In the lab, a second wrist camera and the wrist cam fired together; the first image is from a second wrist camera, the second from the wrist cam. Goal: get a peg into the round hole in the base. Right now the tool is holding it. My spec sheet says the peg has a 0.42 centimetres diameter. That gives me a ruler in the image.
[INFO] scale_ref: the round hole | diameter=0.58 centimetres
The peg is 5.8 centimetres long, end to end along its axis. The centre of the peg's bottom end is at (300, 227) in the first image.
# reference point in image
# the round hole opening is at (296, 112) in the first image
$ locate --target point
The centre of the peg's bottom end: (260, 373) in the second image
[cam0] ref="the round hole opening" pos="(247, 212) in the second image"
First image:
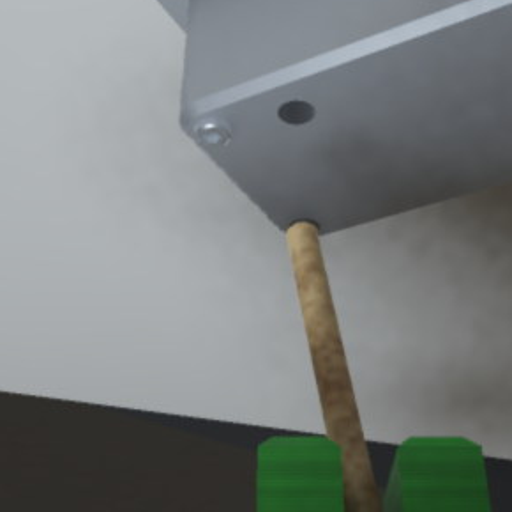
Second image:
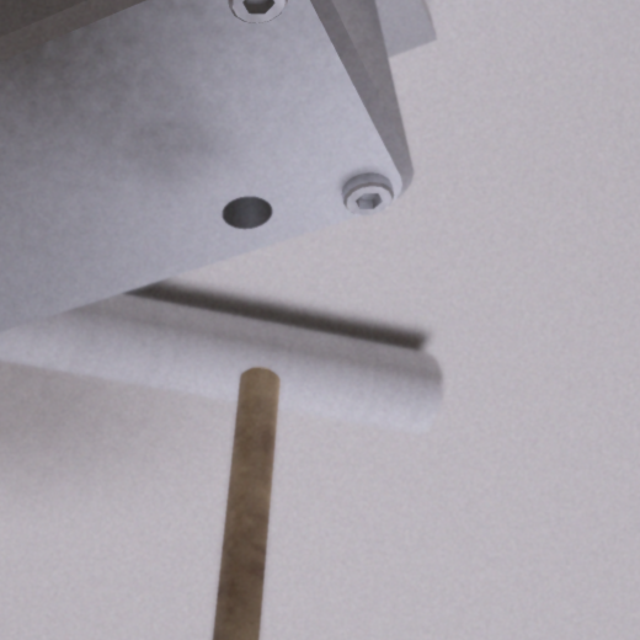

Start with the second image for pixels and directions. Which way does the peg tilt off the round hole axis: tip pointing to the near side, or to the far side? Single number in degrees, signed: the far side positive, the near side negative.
0

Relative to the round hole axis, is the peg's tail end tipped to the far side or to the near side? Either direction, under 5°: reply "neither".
neither

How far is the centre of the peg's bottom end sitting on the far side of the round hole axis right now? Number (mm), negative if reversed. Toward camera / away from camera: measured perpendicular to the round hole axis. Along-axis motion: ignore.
0.7

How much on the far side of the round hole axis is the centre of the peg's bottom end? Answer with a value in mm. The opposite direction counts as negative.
0.7

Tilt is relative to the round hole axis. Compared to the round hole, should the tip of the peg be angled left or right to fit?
Left.

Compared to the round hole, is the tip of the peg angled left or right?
Right.

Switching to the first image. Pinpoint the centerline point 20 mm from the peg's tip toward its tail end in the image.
(329, 362)

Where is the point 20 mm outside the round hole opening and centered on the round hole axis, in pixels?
(298, 223)

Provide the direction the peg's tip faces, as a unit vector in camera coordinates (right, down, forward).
[-0.16, -0.73, 0.66]

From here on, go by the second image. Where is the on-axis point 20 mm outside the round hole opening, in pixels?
(262, 359)

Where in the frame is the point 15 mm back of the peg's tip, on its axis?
(248, 507)

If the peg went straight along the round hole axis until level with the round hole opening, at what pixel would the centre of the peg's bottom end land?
(244, 217)

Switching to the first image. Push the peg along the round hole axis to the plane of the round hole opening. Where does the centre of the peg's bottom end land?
(297, 109)

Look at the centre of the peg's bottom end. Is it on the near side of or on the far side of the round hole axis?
Near side

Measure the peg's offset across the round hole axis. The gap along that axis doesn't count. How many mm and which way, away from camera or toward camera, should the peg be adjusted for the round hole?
0.8 mm away from the camera.

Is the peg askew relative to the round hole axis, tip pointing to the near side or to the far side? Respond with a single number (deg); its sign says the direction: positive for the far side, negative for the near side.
2

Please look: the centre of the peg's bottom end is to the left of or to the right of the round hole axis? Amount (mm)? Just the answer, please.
0.2 mm right
